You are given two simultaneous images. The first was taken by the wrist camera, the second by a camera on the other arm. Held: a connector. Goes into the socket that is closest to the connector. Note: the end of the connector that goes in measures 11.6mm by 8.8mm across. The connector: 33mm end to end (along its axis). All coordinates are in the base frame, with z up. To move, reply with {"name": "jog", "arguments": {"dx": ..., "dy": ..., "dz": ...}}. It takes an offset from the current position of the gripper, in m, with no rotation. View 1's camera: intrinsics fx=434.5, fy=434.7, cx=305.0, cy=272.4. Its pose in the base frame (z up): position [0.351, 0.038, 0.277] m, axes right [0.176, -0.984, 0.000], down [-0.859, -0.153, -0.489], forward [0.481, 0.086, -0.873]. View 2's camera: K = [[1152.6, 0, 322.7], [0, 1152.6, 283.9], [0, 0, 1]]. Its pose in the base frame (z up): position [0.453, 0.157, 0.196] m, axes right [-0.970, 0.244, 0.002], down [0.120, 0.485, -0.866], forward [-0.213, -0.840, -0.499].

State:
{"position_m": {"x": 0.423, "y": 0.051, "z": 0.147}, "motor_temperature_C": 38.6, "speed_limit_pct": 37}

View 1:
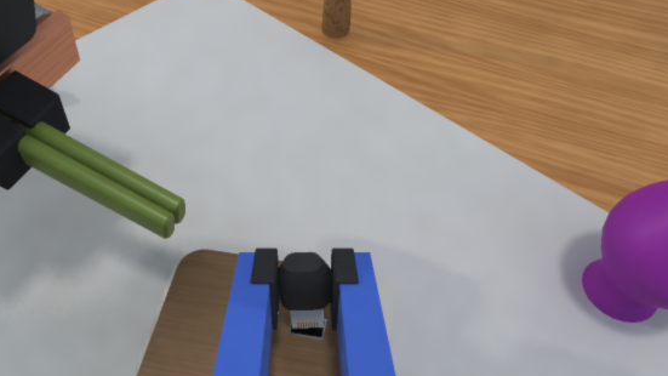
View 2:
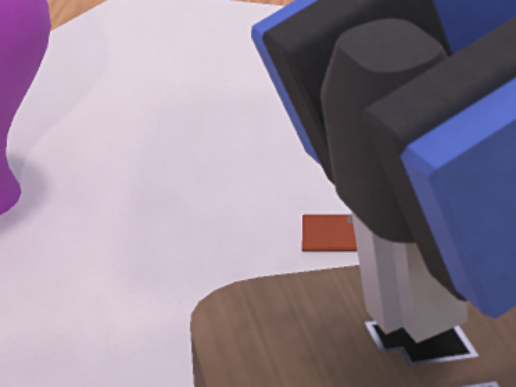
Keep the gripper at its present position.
{"name": "jog", "arguments": {"dx": 0.000, "dy": 0.000, "dz": 0.000}}
